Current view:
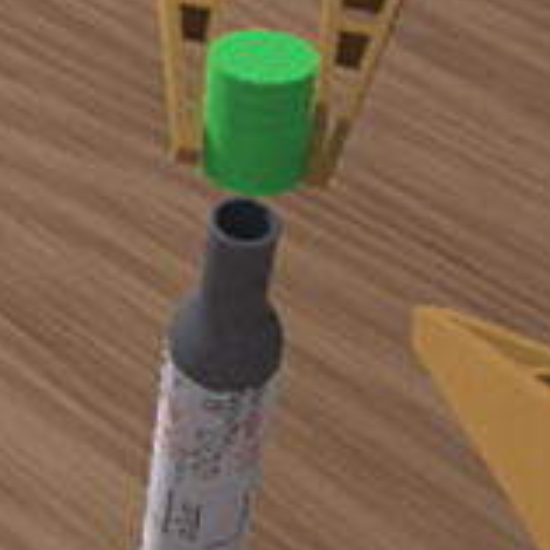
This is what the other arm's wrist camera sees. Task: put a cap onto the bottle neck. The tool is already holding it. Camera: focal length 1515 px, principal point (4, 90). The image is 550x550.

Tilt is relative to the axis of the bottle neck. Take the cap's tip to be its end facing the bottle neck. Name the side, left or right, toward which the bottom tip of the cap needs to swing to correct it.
left

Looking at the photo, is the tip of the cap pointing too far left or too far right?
It's pointing too far right.

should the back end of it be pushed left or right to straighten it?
right

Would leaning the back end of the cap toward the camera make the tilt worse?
No

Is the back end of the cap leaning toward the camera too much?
No

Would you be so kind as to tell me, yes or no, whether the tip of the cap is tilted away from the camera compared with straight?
No

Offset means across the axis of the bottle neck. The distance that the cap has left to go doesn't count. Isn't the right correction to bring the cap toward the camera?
No
